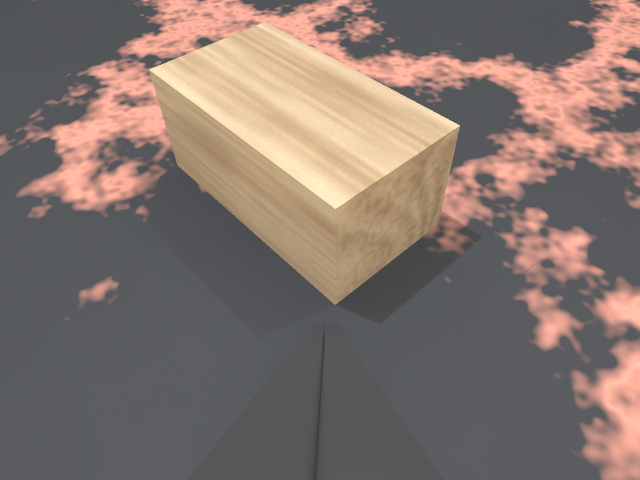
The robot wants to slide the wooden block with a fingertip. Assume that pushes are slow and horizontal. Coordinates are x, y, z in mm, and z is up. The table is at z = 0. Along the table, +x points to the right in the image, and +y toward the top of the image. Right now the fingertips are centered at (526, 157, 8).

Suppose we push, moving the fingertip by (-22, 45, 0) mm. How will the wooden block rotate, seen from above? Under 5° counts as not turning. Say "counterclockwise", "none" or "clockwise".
none
